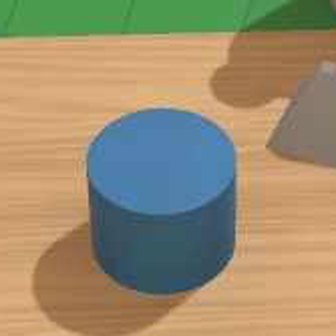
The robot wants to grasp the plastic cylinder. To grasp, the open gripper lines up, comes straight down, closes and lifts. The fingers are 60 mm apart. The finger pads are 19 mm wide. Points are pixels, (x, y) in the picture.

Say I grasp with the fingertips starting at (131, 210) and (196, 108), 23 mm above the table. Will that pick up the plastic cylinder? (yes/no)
no
